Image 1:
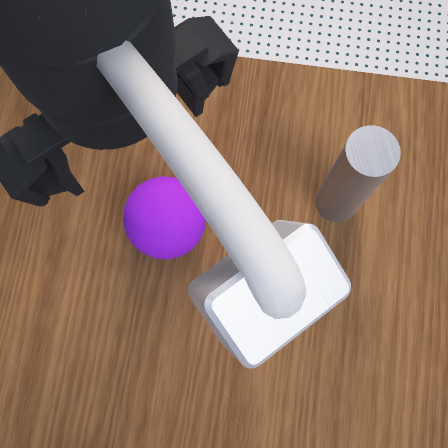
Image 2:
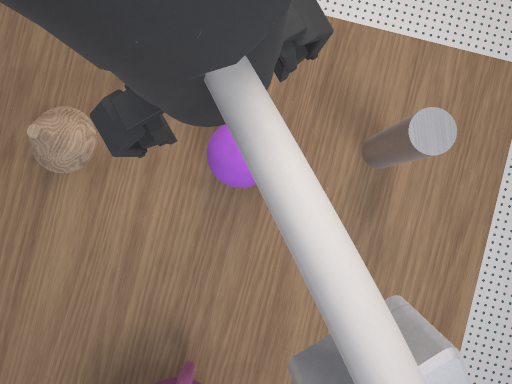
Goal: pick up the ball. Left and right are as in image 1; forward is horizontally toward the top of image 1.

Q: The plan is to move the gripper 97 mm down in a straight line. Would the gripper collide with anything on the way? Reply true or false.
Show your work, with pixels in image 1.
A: Path of the gripper's tip: [130, 138] to [151, 189]
Height above the table: 106 mm to 9 mm
Nothing is in the way.
Answer: false
